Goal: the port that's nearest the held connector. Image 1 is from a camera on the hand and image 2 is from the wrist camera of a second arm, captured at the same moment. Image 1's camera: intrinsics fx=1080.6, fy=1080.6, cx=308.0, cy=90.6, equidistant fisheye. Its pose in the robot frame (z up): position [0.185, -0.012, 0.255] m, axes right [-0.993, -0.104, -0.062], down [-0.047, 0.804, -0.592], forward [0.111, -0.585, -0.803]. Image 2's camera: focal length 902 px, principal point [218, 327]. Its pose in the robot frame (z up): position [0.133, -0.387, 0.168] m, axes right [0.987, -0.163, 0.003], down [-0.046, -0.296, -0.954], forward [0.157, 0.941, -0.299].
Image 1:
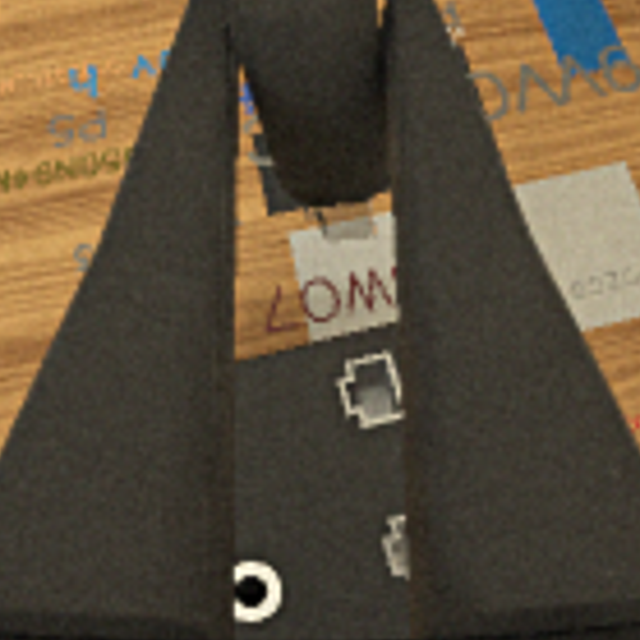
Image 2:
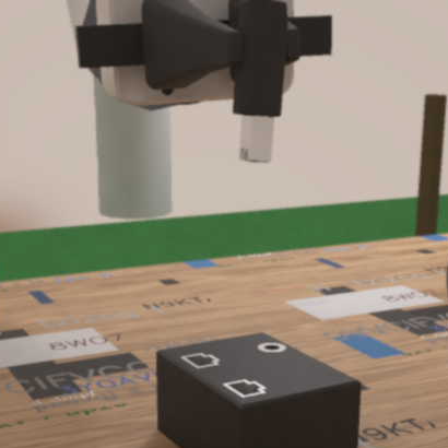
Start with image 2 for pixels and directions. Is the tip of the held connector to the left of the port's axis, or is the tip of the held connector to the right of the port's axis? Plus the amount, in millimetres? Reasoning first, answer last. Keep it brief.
Tip at [253, 161], port at [244, 388]
Gap along the axis ≈ 80.7 mm
Pushed straight in, it lands at [249, 384]
Its miss has a component of 5.8 px right
Scale that way ≈ 2.76 px/mm
Offset = 5.8 / 2.76 = 2.1 mm
Answer: Right, 2.1 mm
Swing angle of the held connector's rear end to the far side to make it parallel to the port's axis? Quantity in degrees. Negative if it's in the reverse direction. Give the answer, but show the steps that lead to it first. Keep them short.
If it were straight, the held connector would be seen about 83° from end-on
It's seen about 87° from end-on
Its rear end leans 87 - 83 = 4° to the far side, so its tip points to the near side
Answer: -4
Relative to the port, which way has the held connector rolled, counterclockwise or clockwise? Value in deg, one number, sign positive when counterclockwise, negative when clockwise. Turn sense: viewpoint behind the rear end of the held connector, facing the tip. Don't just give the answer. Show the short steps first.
Across its tip, its midline runs from [240, 160] to [265, 161]
Matched to the port, that would run from [242, 160] to [264, 161]
So it's rolled about 13° clockwise
Answer: -13
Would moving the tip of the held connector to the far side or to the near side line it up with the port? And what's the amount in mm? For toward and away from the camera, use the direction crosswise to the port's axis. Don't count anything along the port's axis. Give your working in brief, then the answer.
Image 2: tip at [253, 161], port at [244, 388]
Image 1: tip at [348, 201], port at [376, 389]
Let g be the gap along the axis, d the offset away from image 2's camera, and s the offset to the right in image 2
s ≈ 2.1 mm
In image 2 it looks 76.8 mm out along the axis: 0.93 g + 0.36 d = 76.8
In image 1 it looks 25.1 mm out along the axis: 0.35 g - 0.9 d + 0.27 s = 25.1
Solving: g = 80.9 mm, d = 4.2 mm
Answer: Near side, 4.2 mm
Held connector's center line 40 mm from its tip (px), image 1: [307, 20]
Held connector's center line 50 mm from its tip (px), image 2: [264, 5]
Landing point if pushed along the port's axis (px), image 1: [360, 405]
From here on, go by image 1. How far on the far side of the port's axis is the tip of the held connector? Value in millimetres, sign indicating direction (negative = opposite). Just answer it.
-3.4
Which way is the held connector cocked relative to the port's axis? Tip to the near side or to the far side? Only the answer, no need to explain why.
Far side
